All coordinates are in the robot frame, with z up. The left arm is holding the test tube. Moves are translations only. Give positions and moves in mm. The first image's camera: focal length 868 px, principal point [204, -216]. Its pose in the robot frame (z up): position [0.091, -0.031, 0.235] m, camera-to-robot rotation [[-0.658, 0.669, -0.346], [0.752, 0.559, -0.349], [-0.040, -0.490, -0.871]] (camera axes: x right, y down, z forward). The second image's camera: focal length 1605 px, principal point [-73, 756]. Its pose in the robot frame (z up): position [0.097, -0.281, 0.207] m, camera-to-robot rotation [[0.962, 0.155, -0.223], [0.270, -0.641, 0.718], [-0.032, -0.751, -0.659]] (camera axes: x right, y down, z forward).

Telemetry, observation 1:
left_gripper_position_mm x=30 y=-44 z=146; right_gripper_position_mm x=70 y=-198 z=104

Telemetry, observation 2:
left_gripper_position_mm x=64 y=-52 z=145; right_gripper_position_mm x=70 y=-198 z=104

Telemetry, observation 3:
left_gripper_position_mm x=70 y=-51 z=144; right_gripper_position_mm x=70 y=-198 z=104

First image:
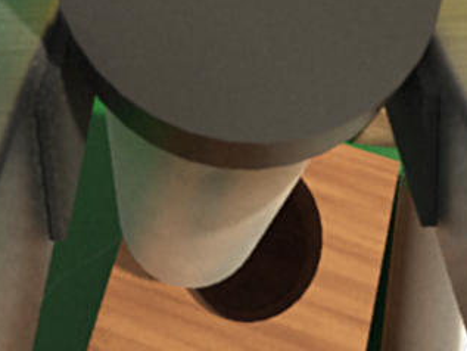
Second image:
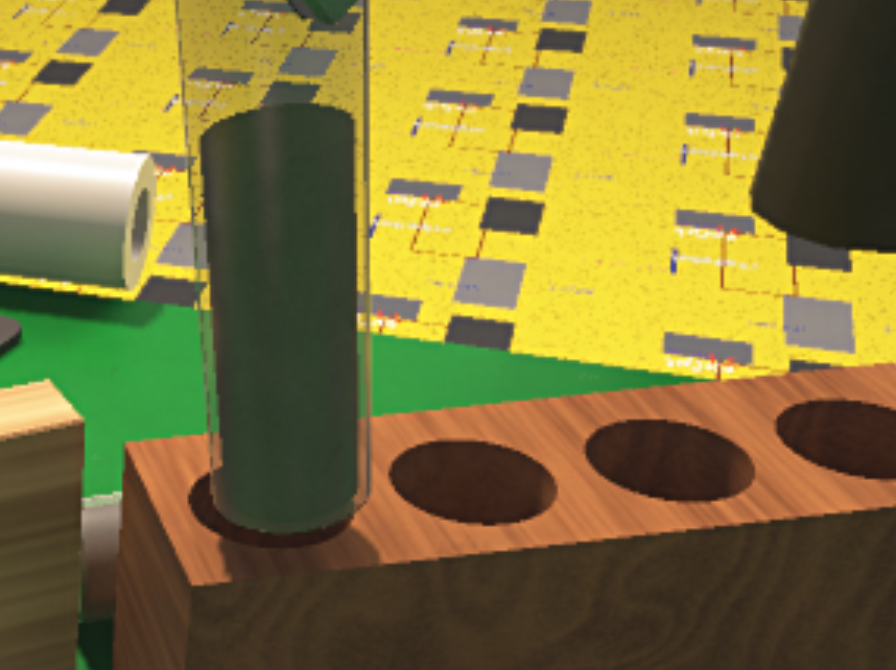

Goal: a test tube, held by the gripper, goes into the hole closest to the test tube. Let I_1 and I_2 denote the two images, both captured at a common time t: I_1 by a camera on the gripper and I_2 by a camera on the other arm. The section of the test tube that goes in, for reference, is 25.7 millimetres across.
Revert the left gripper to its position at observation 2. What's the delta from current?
x=-6 y=-1 z=1
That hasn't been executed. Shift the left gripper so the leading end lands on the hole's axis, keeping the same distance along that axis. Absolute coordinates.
x=66 y=-41 z=144
